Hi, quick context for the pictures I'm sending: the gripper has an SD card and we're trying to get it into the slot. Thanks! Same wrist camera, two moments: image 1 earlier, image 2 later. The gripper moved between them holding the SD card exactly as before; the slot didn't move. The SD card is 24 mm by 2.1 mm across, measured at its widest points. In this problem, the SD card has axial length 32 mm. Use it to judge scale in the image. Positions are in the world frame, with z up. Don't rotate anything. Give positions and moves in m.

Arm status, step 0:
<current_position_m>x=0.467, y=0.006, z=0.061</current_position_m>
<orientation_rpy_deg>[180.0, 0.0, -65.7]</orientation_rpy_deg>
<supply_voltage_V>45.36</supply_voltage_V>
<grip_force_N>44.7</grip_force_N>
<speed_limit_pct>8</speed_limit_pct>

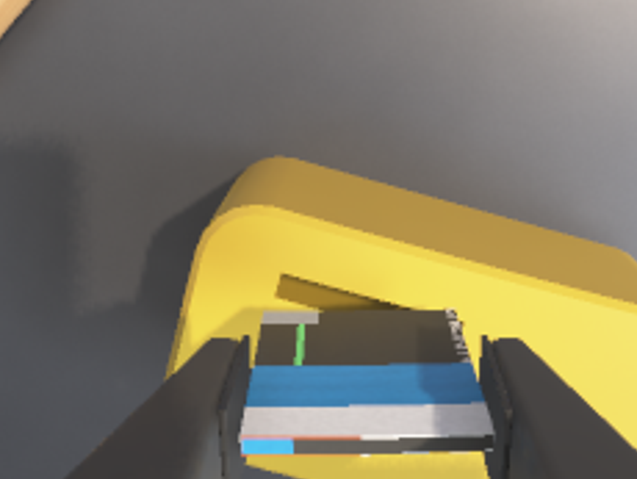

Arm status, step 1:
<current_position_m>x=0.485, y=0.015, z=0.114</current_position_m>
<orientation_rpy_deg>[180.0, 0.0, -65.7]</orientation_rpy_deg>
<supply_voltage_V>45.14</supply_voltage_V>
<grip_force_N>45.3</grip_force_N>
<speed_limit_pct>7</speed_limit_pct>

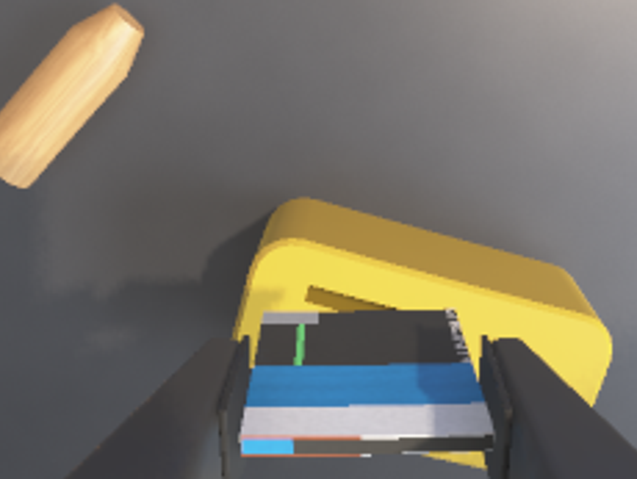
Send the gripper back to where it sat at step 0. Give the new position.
x=0.467, y=0.006, z=0.061

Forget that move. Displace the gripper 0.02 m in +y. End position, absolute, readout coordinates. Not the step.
x=0.485, y=0.035, z=0.114

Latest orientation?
[180.0, 0.0, -65.7]
